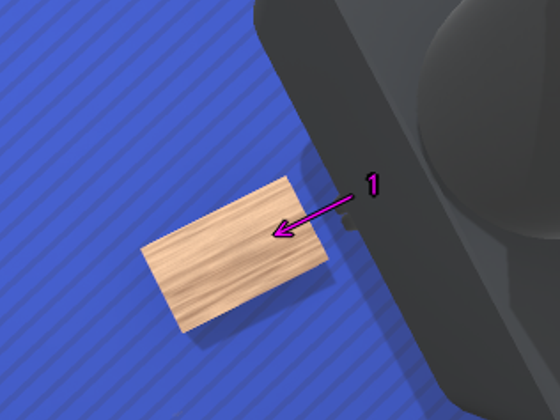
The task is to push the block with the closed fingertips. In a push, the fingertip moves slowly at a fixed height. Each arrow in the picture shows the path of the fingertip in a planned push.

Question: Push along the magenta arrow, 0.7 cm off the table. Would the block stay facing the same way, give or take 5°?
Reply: Yes.
